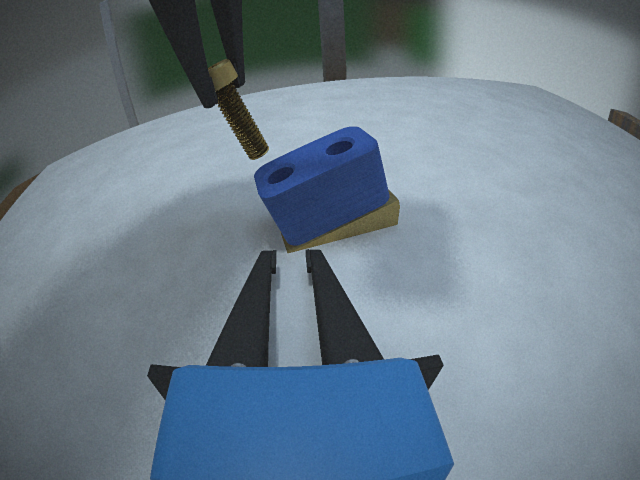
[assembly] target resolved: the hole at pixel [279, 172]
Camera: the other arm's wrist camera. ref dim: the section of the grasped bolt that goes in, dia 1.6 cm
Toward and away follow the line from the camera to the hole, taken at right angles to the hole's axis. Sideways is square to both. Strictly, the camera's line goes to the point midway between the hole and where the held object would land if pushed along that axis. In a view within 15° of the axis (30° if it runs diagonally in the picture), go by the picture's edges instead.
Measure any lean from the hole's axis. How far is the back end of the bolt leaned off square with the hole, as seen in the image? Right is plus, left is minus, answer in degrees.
-2°
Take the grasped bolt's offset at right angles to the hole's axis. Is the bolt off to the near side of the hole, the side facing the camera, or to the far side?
far
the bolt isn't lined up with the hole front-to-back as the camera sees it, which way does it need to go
forward, toward the camera
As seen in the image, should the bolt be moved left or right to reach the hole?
Right
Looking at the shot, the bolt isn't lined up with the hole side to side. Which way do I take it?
Right
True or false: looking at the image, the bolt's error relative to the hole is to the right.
False
